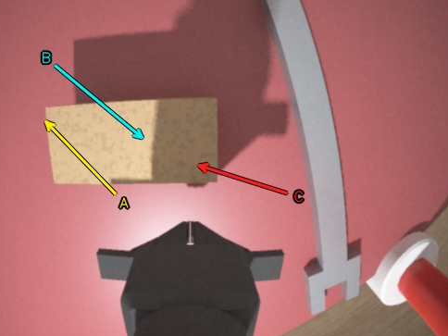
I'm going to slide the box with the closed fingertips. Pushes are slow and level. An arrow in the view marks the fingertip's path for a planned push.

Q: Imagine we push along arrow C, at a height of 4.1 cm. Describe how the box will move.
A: It slides along with almost no turn.
